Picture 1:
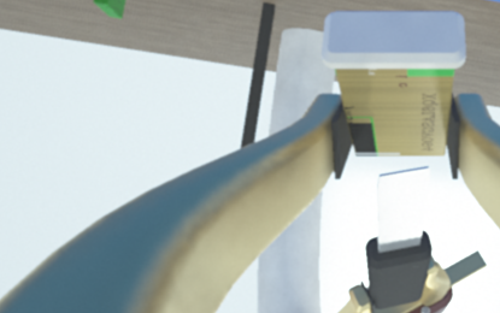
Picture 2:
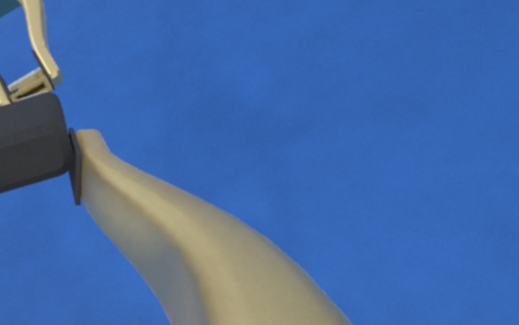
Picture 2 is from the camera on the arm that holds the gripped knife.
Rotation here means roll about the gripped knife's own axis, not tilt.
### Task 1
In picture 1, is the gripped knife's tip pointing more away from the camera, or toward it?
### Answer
toward
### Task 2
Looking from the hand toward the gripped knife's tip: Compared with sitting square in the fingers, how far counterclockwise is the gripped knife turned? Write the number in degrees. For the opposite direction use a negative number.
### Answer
17.1
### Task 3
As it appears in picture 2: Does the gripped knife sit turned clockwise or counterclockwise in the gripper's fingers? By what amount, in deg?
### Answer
17.1° counterclockwise
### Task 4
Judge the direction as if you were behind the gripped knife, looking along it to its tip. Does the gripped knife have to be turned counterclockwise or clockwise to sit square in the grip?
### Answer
clockwise
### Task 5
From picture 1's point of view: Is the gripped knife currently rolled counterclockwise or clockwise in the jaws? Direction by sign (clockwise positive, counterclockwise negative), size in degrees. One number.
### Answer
17.1
